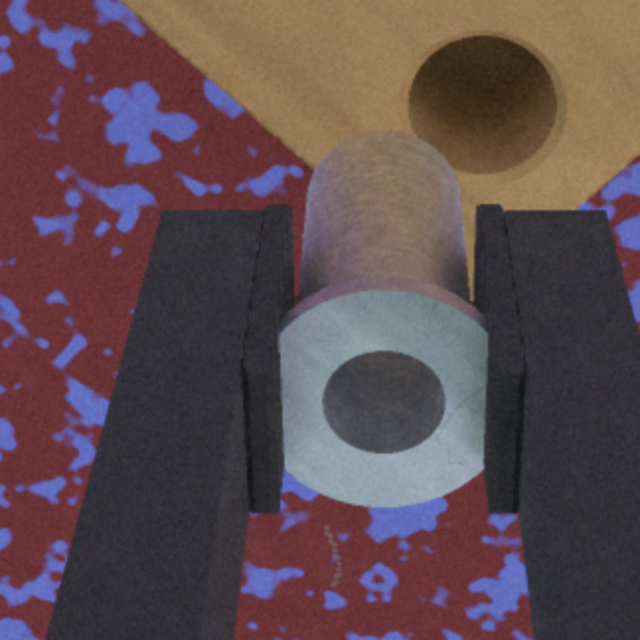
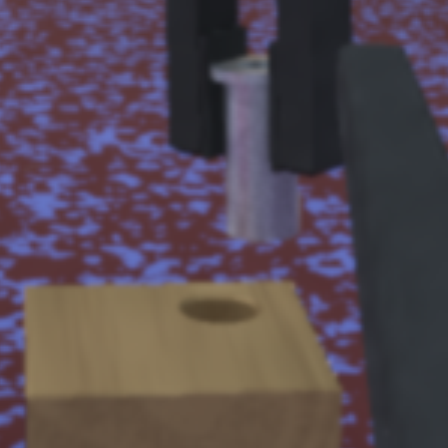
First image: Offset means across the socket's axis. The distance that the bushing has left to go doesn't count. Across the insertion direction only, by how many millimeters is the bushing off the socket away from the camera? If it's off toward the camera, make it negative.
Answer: +2 mm

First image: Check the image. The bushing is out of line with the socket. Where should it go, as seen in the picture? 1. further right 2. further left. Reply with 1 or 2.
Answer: 1

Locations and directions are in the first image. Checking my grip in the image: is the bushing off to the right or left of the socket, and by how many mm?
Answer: Left, 9 mm

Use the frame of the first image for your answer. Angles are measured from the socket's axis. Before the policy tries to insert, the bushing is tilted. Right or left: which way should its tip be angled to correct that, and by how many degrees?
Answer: Right, 3.5 degrees
